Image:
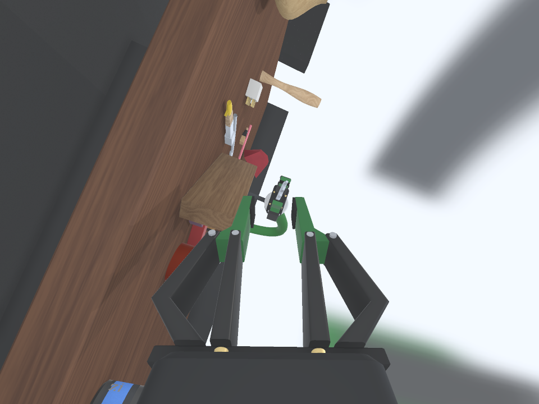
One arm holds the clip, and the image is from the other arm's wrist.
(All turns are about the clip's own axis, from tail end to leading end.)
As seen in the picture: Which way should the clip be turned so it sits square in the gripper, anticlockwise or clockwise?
anticlockwise

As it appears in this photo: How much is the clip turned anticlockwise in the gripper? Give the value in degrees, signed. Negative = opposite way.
-6

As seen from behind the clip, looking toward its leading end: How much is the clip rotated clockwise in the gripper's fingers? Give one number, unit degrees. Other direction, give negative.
-6

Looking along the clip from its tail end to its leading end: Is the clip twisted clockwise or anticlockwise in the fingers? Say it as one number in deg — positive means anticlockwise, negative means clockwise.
6
